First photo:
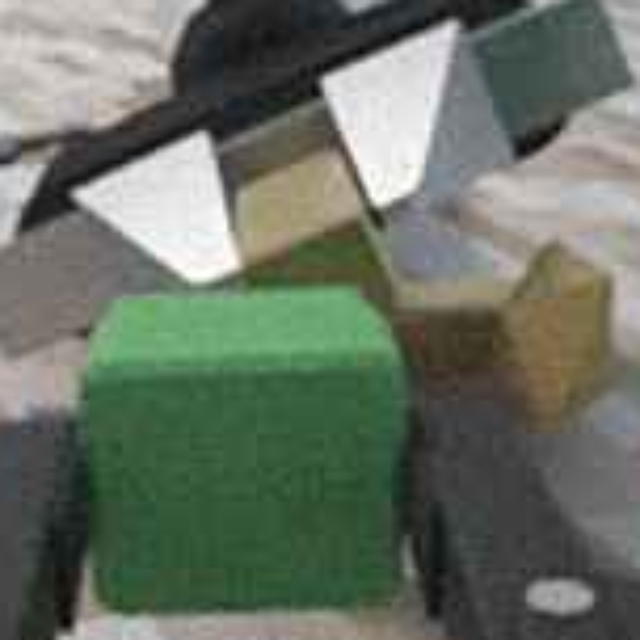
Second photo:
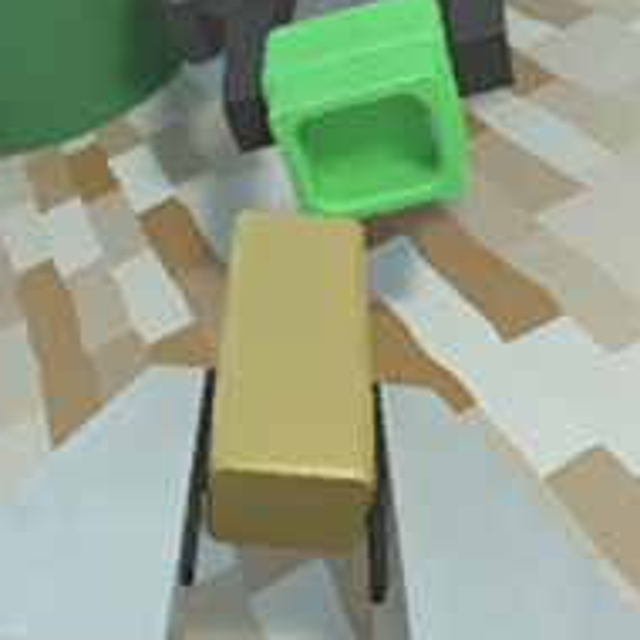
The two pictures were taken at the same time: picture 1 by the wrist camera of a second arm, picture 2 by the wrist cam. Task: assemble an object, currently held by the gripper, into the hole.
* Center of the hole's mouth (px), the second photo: (369, 155)
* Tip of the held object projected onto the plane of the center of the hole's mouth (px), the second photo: (299, 150)
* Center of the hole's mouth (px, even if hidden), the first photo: (241, 393)
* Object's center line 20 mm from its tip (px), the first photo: (311, 250)
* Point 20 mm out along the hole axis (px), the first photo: (239, 336)
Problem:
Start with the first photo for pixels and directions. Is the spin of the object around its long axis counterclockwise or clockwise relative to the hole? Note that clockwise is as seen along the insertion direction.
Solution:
Clockwise
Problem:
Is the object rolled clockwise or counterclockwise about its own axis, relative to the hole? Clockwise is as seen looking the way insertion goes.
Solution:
Clockwise
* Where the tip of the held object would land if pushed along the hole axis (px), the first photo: (336, 356)
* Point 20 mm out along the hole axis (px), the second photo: (373, 231)
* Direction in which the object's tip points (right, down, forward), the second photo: [0.04, -0.62, 0.78]
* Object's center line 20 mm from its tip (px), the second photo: (292, 352)
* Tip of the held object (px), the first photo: (320, 288)
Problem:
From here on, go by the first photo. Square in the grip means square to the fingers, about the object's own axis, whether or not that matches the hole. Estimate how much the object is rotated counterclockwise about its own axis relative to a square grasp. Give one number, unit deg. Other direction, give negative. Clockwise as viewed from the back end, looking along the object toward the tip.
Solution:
0
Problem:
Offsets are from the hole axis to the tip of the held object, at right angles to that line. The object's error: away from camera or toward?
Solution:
Toward the camera.
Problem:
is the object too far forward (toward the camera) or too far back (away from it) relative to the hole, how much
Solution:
too far forward, 2.9 mm
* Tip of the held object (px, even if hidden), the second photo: (295, 251)
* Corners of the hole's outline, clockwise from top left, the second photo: (291, 127), (420, 94), (445, 182), (321, 211)
